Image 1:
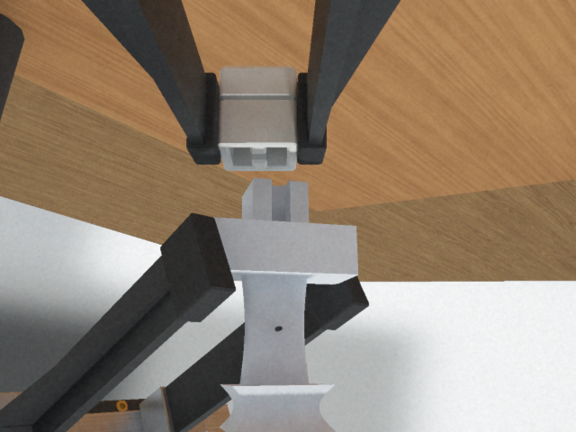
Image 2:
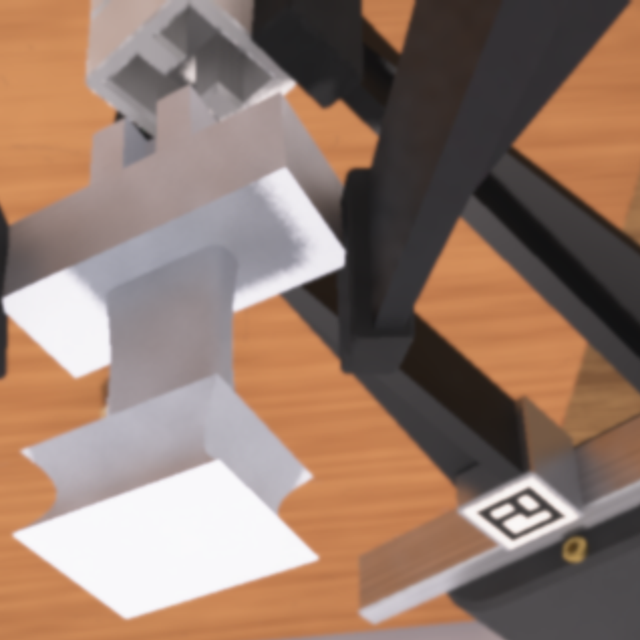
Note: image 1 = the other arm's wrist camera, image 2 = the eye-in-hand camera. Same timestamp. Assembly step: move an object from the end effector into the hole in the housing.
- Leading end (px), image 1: [274, 188]
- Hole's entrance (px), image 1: [258, 158]
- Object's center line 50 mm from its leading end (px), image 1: [274, 376]
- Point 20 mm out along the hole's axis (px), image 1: [258, 228]
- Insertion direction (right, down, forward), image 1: [-0.01, -0.97, 0.26]
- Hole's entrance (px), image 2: [191, 82]
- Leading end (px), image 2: [172, 146]
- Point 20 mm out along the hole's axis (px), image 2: [191, 183]
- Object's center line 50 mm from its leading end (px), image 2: [169, 450]
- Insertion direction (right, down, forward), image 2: [0.00, -0.82, 0.57]
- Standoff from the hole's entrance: 0.009 m
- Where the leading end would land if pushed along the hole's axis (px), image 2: [172, 103]
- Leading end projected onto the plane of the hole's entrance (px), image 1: [274, 158]
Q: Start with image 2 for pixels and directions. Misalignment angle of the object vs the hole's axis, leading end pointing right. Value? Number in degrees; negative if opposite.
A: 0
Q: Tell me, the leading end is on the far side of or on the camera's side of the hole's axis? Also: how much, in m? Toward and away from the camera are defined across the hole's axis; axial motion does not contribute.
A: Far side, 0.003 m
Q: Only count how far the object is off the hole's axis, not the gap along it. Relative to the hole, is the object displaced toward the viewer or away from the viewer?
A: Away from the viewer
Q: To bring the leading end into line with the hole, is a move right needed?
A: Yes
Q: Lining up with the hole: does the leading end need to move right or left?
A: Right
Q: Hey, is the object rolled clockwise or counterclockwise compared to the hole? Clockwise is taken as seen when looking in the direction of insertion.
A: Clockwise
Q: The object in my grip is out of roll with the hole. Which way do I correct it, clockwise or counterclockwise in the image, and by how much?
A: Counterclockwise, by 15°.
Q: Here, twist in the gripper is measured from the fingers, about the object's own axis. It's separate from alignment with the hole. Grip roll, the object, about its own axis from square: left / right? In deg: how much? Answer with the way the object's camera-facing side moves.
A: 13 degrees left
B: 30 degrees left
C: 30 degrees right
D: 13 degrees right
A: B
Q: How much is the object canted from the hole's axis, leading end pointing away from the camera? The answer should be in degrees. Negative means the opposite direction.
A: 0
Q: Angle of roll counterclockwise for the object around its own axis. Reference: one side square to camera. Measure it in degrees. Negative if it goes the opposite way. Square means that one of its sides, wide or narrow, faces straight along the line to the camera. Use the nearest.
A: +33
